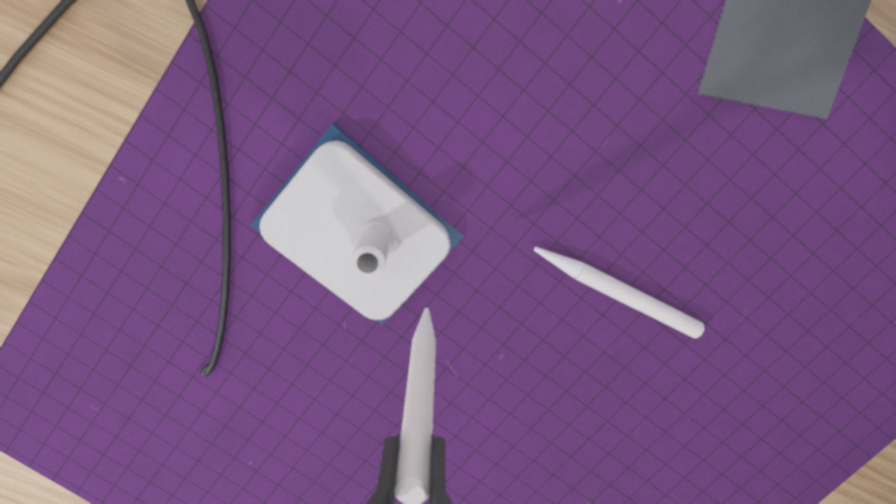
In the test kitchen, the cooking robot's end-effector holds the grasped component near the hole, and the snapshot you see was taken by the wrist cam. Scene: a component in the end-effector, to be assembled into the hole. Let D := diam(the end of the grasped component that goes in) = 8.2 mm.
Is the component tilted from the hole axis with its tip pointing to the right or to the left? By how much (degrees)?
Right, 2°
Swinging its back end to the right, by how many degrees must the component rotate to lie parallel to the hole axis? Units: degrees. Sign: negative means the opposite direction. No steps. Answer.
+2
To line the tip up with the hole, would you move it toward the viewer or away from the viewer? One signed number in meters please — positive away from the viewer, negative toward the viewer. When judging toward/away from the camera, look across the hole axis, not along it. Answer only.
-0.015
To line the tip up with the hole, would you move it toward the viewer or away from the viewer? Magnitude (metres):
Toward, 0.015 m
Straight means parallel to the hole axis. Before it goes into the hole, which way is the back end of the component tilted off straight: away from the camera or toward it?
The back end is tilted 4° away from the camera.
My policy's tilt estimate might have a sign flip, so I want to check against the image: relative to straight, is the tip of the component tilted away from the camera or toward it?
The tip is tilted toward the camera.
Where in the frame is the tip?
(426, 309)
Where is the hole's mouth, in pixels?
(367, 263)
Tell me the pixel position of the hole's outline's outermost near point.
(368, 252)
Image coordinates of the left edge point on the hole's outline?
(356, 261)
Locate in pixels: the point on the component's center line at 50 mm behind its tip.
(420, 386)
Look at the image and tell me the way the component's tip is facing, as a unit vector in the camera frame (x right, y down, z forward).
[0.00, -0.38, 0.93]
